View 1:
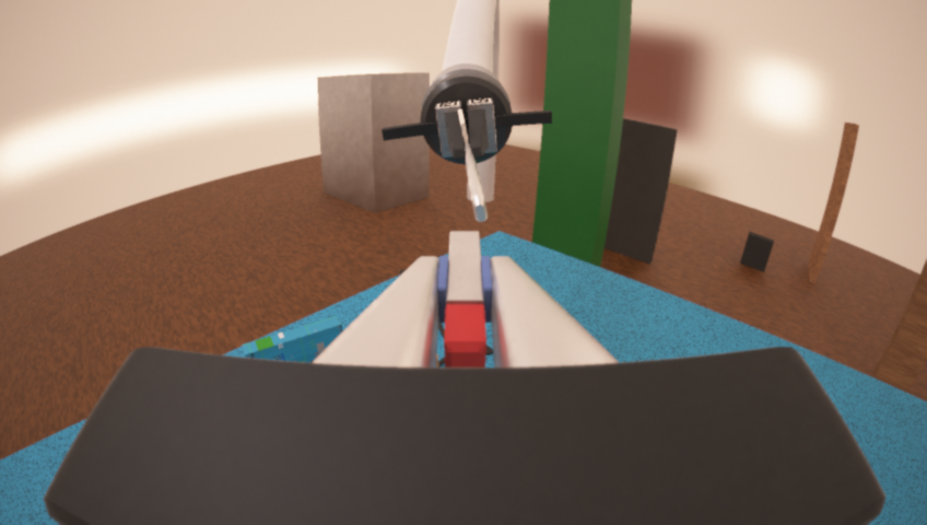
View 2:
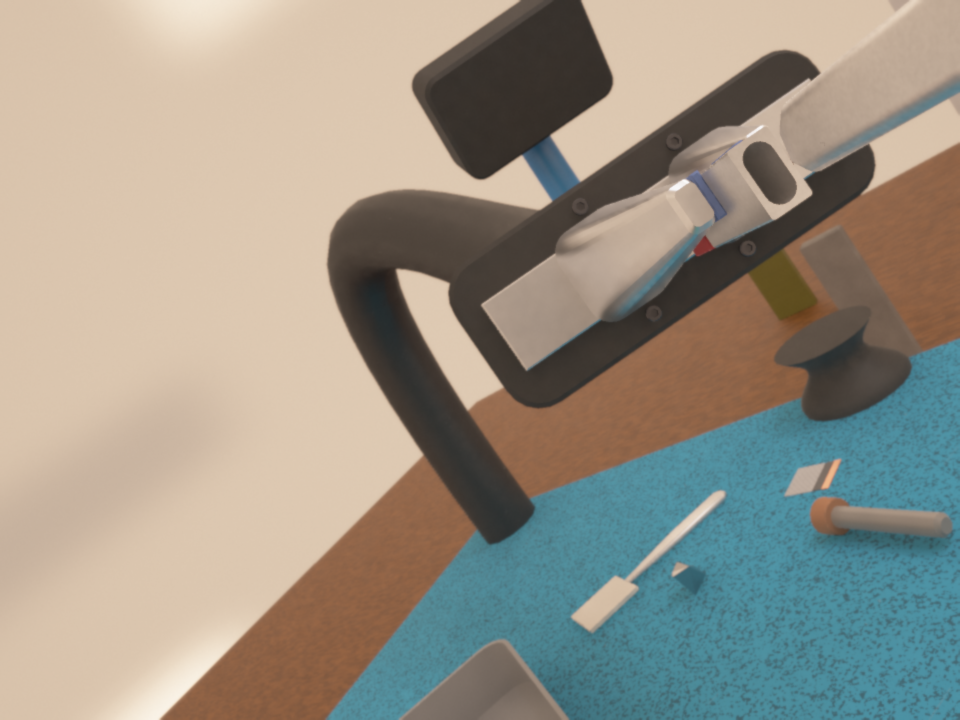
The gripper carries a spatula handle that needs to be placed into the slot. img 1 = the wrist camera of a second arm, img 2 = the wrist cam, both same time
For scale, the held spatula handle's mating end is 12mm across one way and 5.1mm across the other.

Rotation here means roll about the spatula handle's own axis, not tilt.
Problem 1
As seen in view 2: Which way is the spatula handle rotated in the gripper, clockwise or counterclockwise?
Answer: clockwise
